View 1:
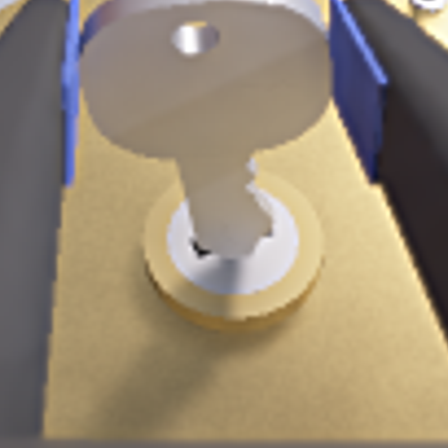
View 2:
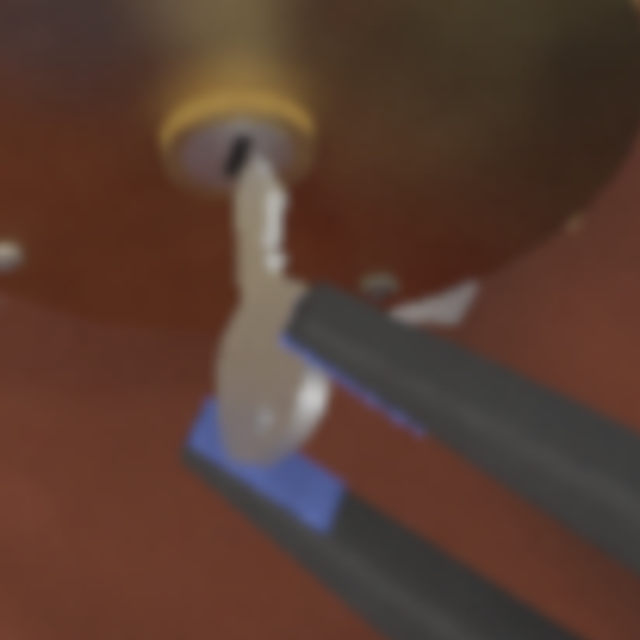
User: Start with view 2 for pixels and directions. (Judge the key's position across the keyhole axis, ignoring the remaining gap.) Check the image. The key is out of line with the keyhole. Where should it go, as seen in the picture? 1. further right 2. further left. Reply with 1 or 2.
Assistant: 2

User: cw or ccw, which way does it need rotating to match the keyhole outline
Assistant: ccw

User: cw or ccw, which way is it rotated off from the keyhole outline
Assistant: cw

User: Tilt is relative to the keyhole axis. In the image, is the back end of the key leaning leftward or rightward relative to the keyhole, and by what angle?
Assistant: Leftward, 2°

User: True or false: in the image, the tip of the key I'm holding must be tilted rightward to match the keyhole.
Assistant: False

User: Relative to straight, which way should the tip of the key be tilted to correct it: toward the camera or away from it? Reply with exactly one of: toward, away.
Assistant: away

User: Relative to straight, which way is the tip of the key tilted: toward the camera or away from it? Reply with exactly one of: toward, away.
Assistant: toward
